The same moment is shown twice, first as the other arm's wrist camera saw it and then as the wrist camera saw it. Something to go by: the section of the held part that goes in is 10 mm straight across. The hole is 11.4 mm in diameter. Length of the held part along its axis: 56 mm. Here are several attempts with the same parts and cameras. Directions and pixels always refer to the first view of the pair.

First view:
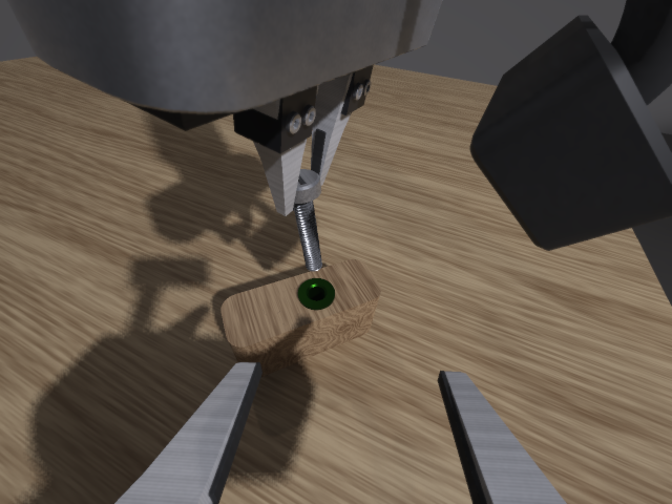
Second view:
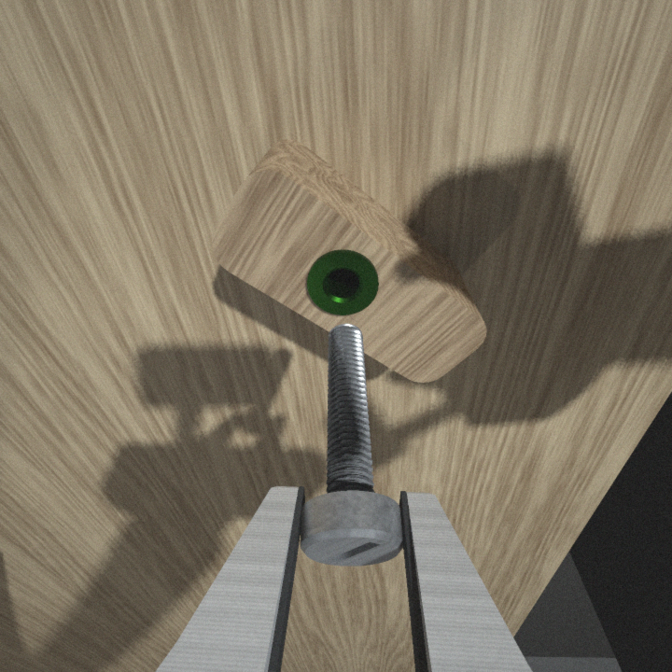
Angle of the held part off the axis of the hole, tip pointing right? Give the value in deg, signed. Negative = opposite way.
7
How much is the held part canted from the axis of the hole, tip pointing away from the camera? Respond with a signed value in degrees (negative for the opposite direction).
-2
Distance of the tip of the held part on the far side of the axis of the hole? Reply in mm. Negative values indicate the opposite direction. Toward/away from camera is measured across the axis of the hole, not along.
0

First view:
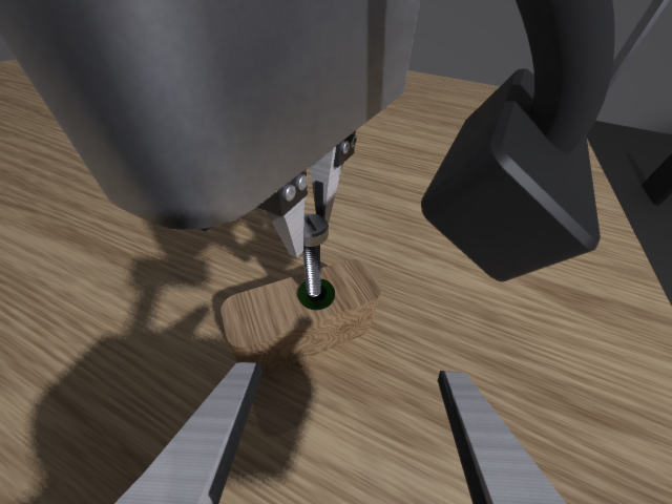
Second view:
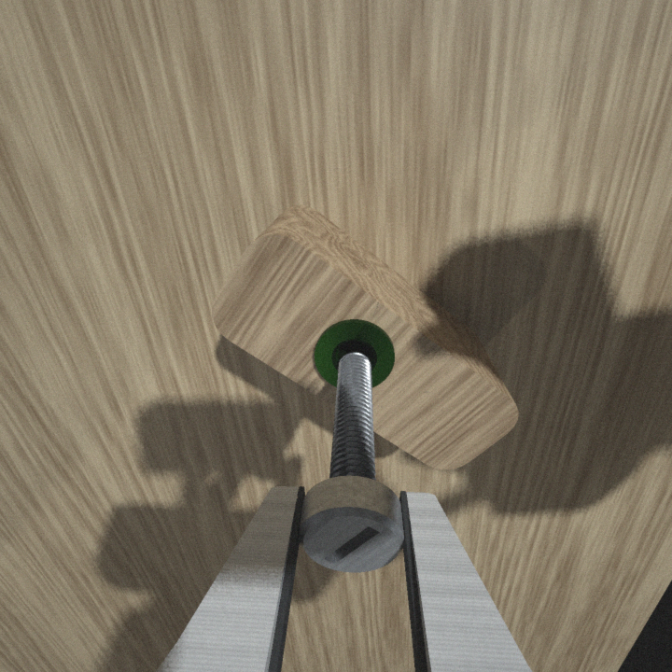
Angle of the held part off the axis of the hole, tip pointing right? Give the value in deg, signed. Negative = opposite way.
2
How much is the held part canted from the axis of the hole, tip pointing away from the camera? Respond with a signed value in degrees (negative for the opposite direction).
-1
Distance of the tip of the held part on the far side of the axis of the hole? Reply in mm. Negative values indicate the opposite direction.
1
